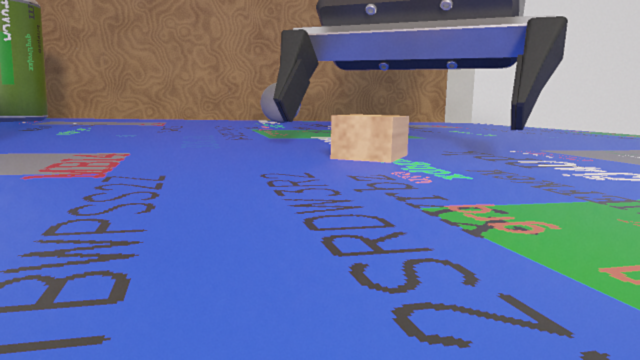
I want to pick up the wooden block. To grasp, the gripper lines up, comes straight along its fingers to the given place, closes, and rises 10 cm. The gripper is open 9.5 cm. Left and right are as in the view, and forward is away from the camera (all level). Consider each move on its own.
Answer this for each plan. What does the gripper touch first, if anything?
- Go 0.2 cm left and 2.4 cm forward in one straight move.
Nothing
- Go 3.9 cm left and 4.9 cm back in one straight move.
Nothing
